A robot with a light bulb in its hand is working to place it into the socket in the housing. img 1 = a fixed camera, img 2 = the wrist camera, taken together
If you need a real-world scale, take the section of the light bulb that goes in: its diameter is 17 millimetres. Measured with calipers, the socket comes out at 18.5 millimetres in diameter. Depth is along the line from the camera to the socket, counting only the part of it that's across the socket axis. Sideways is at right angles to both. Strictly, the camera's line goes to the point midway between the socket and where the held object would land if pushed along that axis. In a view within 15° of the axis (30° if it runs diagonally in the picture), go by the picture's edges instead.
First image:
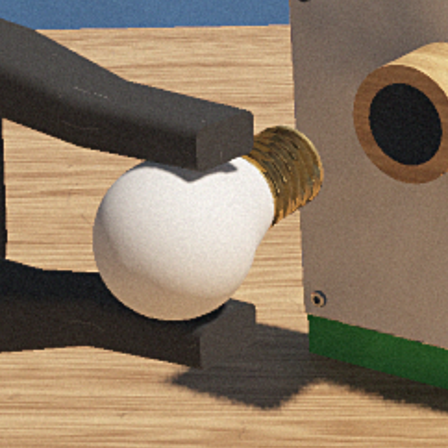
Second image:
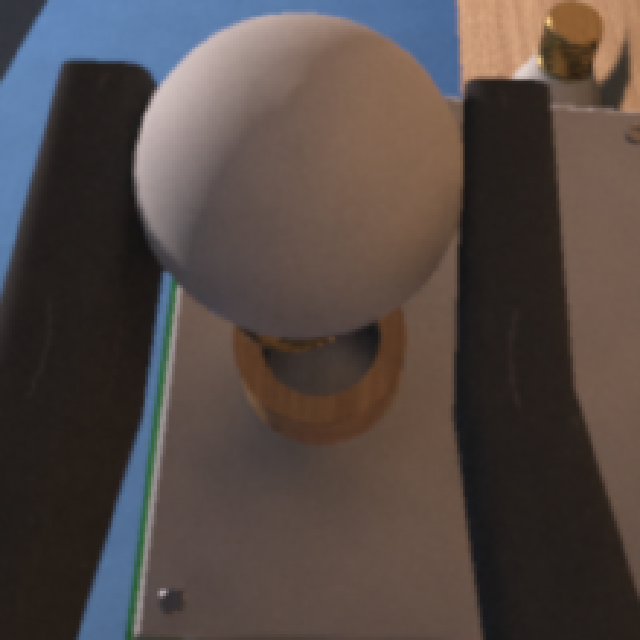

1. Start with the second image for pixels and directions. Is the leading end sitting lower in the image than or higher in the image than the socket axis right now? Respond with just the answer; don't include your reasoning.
Lower
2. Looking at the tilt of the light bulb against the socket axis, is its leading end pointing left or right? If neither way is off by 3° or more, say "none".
Left
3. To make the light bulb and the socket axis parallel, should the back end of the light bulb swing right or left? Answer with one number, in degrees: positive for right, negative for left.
-4
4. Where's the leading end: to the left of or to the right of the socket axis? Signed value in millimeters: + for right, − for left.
-2
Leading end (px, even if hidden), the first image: (290,163)
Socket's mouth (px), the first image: (404,124)
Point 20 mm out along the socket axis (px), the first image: (353,152)
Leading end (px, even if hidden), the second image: (292,288)
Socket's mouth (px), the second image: (320,337)
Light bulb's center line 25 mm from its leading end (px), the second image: (300,217)
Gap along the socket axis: 36 mm
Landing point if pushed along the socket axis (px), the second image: (303,361)
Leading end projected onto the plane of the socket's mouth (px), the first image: (388,111)
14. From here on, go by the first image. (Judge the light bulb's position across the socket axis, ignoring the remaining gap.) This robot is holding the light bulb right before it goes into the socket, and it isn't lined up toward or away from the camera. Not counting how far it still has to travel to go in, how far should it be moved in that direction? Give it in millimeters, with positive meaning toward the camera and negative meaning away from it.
+2 mm
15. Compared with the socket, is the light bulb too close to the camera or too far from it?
Too far
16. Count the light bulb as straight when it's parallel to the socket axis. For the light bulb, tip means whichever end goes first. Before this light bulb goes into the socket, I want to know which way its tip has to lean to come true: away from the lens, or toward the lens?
Away from the lens
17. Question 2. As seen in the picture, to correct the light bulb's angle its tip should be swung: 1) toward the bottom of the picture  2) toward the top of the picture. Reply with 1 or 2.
1
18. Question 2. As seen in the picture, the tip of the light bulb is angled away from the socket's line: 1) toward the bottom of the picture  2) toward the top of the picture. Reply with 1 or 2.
2
